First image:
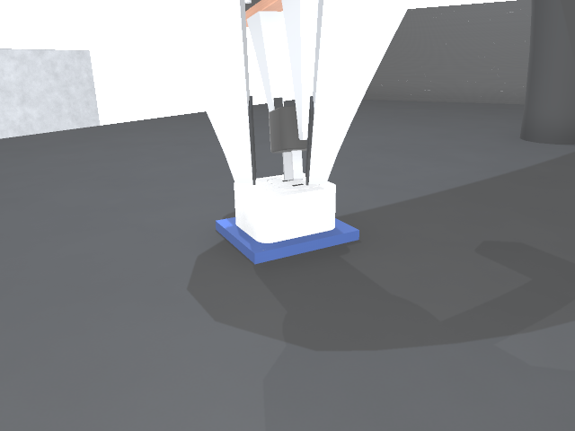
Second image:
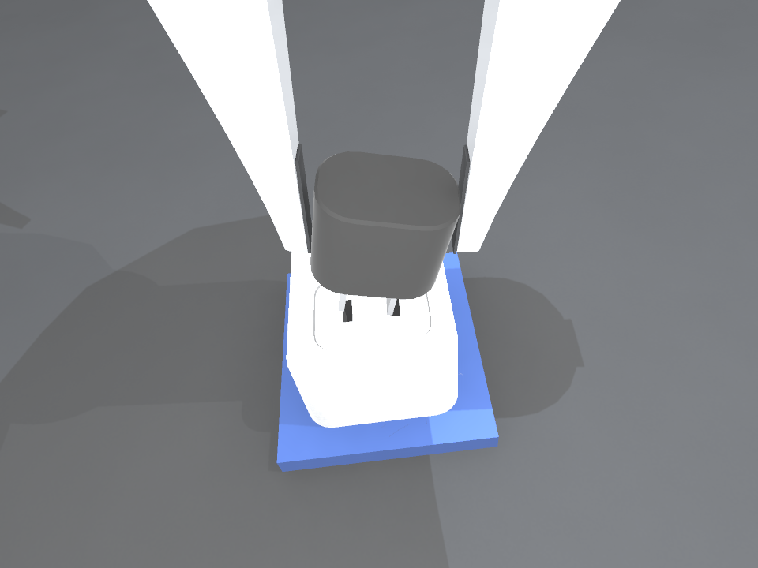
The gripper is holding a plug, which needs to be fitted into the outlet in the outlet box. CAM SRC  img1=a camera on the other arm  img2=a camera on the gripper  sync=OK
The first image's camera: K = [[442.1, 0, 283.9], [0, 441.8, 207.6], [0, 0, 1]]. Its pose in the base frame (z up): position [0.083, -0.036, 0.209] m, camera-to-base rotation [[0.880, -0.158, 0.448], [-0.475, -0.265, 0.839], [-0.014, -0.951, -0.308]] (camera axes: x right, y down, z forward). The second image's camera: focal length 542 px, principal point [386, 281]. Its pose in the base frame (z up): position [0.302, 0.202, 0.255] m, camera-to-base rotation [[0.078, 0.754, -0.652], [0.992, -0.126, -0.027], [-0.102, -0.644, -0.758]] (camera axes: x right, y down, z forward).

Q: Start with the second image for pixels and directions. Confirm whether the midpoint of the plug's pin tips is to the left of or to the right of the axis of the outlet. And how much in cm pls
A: 0.1 cm left
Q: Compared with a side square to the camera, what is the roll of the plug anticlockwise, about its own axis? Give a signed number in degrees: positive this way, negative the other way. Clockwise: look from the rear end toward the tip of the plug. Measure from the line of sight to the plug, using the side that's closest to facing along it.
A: 8.2
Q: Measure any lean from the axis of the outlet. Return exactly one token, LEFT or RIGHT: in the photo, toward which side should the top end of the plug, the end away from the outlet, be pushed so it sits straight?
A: LEFT
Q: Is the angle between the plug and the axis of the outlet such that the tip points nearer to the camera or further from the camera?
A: Further
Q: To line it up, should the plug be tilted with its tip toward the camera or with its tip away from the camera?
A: Tilt it 6.2° with its tip toward the camera.
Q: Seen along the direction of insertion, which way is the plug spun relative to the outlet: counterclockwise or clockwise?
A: It's spun clockwise.
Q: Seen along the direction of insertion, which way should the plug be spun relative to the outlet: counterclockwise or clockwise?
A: It should be spun counterclockwise.
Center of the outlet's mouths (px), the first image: [292, 182]
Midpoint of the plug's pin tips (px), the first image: [293, 180]
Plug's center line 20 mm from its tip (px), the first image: [291, 147]
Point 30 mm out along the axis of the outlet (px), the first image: [292, 133]
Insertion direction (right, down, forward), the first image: [0.01, 0.95, 0.31]
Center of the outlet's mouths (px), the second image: [370, 307]
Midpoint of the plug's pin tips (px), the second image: [365, 303]
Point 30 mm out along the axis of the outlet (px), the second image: [354, 227]
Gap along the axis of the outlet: 0.2 cm
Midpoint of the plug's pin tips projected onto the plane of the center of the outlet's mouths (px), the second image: [366, 308]
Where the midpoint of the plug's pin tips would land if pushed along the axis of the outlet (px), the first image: [293, 183]
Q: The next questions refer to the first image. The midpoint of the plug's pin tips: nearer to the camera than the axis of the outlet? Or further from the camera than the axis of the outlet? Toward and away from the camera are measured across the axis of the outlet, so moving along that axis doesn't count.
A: Nearer
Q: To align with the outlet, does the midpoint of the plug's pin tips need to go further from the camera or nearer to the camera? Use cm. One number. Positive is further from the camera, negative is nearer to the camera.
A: 0.1
